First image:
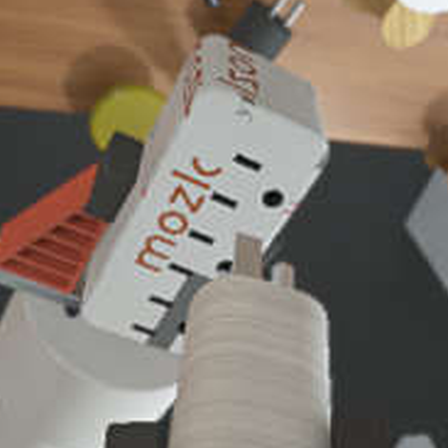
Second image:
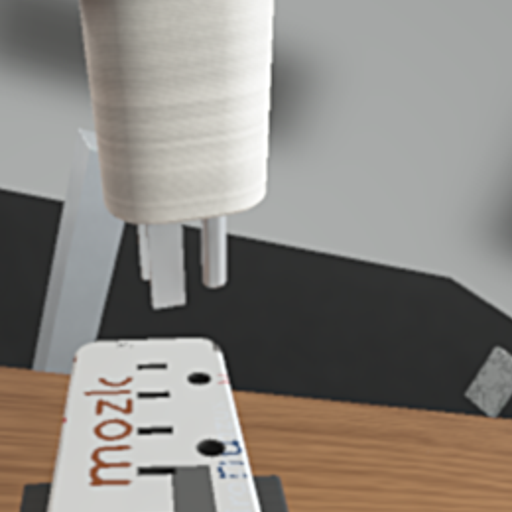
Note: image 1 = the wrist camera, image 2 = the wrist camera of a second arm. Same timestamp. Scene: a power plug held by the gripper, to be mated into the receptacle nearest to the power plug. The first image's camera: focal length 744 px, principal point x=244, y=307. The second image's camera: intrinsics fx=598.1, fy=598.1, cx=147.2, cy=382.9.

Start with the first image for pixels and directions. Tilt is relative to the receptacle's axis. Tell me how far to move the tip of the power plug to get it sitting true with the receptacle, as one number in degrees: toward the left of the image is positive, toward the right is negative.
5°
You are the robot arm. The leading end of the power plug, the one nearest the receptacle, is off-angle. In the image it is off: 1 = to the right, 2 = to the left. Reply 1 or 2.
1
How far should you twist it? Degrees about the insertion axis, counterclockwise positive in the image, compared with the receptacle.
-9
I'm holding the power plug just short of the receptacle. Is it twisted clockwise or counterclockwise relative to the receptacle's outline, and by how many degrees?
Counterclockwise, 9 degrees.
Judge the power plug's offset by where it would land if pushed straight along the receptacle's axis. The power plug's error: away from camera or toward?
Away from the camera.
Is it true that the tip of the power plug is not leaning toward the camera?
No
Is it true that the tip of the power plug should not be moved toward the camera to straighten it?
Yes
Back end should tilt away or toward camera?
toward
